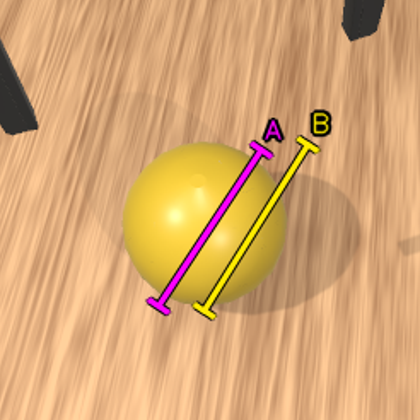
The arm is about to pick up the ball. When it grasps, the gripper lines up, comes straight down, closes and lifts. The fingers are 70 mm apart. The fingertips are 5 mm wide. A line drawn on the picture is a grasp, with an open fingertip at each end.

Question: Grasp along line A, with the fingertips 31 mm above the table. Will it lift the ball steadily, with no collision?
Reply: Yes.
